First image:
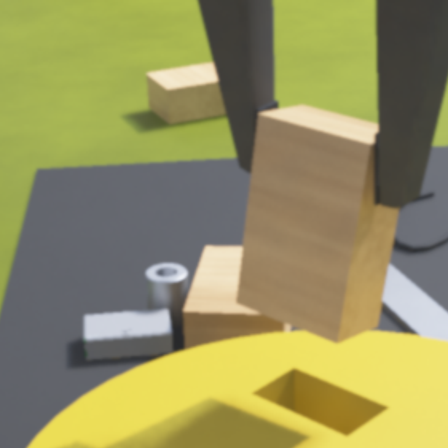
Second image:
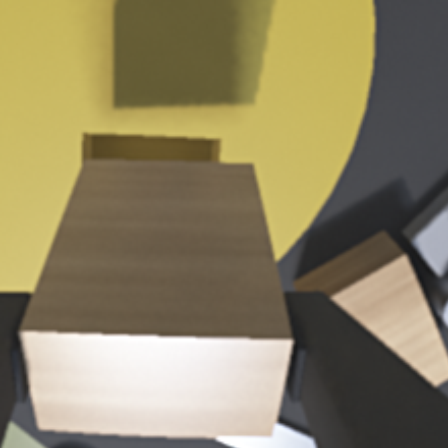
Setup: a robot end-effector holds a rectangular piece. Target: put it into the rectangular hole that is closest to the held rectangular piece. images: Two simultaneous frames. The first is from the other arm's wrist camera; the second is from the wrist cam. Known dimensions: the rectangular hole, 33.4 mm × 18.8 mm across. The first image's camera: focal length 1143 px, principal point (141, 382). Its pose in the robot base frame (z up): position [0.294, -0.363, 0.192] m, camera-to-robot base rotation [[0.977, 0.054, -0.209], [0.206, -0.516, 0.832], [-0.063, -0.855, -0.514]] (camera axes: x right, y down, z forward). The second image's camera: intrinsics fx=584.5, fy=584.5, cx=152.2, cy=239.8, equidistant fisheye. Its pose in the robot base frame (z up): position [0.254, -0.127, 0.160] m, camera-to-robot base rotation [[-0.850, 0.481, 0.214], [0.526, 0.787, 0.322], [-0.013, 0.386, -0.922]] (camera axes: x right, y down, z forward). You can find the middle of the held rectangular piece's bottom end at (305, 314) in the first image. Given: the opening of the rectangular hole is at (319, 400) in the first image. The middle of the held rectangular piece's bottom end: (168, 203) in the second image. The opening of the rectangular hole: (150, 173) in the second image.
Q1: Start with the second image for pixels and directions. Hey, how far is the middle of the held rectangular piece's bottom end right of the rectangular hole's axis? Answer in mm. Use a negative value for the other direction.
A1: 4
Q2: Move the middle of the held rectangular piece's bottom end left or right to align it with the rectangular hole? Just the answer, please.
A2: Left
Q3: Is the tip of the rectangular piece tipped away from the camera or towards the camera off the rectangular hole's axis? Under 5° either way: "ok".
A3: Towards
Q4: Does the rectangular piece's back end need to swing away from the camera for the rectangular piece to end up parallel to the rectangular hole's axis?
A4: No
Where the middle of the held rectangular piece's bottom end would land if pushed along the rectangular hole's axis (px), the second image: (166, 168)
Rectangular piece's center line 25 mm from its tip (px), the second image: (163, 274)
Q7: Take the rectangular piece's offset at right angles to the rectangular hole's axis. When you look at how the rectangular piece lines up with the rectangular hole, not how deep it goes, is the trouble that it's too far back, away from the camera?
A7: No
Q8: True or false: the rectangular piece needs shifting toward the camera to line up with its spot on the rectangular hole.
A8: False
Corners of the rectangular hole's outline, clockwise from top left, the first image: (250, 393), (294, 367), (390, 407), (347, 436)
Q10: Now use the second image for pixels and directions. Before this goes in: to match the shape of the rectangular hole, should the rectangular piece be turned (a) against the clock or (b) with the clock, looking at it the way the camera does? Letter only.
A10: b
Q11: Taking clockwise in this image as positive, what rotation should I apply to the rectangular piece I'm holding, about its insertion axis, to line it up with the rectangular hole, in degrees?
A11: +2°
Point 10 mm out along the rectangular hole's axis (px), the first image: (319, 369)
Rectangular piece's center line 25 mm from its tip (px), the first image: (319, 224)
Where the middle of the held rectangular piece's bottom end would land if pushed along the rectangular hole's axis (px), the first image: (304, 397)
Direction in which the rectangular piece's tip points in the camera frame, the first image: [-0.08, 0.89, 0.44]
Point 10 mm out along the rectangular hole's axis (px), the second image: (149, 185)
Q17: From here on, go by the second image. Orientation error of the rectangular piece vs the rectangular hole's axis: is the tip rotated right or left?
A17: Right
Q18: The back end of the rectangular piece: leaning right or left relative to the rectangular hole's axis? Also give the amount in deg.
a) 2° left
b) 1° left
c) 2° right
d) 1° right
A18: a
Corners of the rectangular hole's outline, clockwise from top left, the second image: (82, 132), (221, 138), (215, 212), (81, 206)
